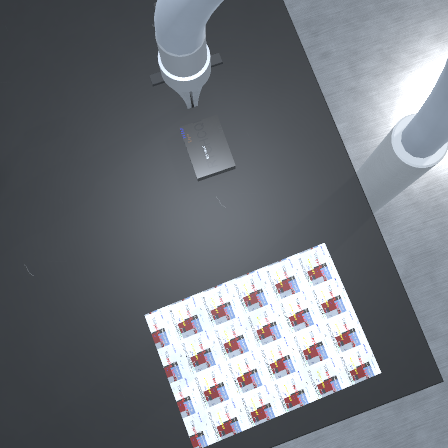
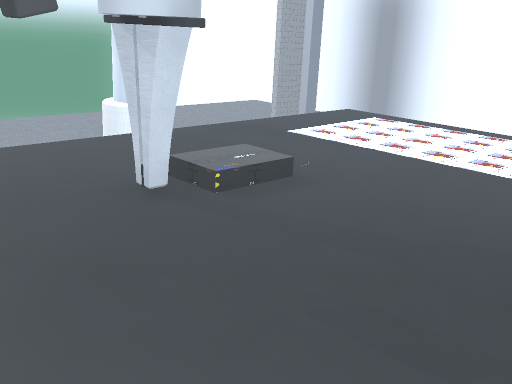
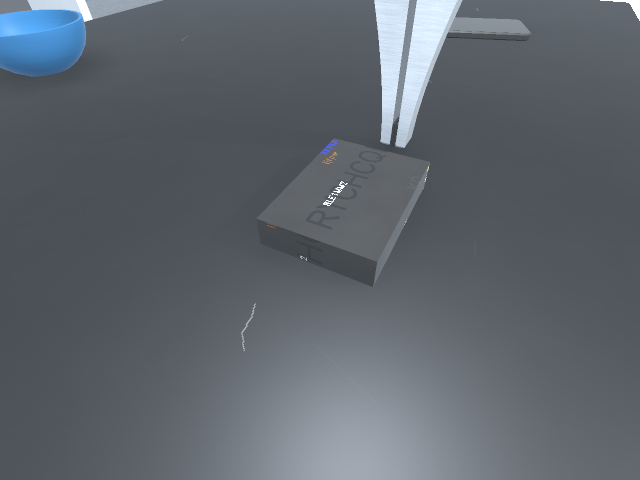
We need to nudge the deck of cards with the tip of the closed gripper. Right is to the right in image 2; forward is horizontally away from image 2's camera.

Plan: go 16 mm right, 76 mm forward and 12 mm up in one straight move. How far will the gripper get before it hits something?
About 36 mm
